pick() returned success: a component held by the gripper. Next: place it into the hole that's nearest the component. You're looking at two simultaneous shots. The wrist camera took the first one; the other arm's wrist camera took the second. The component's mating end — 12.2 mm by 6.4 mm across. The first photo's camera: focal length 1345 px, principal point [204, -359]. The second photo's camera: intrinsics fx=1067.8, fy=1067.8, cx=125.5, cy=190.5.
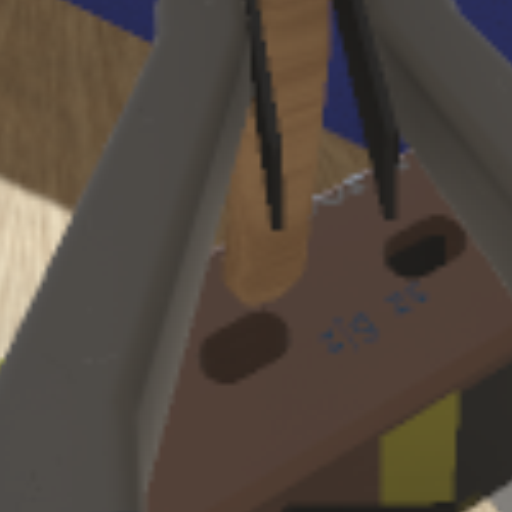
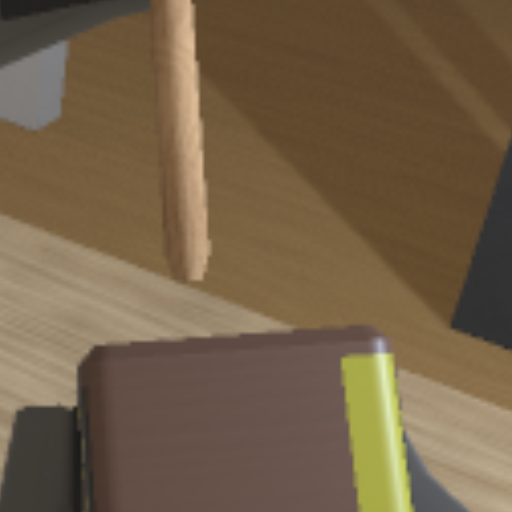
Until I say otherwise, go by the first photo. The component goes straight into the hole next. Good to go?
Not yet. Tilt the component's rear end 6 deg left and 4 deg closer to the camera, pivoting on its leading end. Twist it 3 deg counterclockwise, as seen from its rear end. Shift the component 2.9 mm left. Then slide it straight in.
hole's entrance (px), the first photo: [244, 346]
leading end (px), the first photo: [262, 290]
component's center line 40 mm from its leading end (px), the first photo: [284, 66]
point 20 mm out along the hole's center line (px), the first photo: [239, 253]
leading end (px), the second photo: [188, 281]
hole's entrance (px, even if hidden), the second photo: [199, 357]
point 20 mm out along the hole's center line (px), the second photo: [188, 230]
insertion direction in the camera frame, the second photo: [0.08, 0.97, -0.21]
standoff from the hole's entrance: 11.6 mm
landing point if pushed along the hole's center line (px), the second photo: [195, 357]
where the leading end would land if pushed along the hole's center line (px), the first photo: [264, 342]
